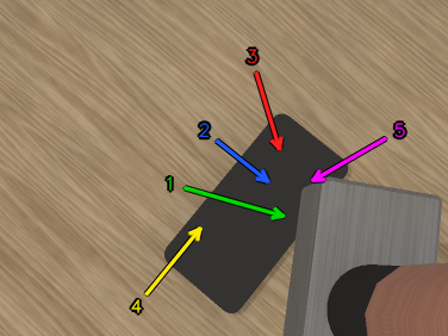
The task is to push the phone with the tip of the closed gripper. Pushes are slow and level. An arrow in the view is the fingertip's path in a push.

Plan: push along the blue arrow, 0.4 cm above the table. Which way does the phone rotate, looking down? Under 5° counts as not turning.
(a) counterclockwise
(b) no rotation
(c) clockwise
c
